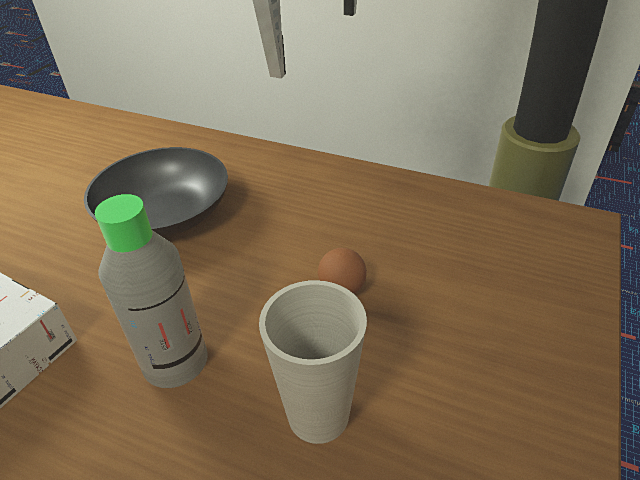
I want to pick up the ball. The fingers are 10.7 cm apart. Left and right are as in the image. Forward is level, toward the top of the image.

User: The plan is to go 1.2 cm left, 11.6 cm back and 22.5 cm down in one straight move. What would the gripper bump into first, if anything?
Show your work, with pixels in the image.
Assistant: Path of the gripper's tip: (317, 41) to (311, 382)
Height above the table: 21.2 cm to -1.3 cm
After 15.3 cm, a finger hits the cup at (273, 296).
Answer: The cup
